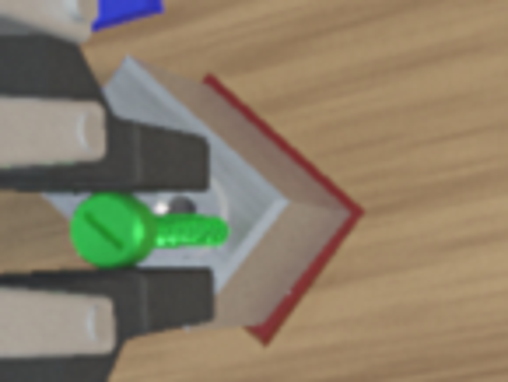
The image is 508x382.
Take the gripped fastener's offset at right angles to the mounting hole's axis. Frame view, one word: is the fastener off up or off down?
down

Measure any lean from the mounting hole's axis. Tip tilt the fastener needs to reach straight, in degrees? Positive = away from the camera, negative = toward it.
-4.2°

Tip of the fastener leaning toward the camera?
No

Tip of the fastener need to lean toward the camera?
Yes

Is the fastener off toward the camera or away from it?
toward

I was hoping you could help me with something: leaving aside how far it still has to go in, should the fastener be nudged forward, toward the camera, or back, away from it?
back

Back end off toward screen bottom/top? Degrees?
Toward screen bottom, 2.4°

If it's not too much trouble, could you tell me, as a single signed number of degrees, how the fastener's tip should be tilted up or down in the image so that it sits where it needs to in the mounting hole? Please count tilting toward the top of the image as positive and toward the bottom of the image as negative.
-2.4°

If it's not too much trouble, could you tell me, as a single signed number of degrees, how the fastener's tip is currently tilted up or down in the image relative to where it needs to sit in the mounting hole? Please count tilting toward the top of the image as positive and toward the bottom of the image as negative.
+2.4°
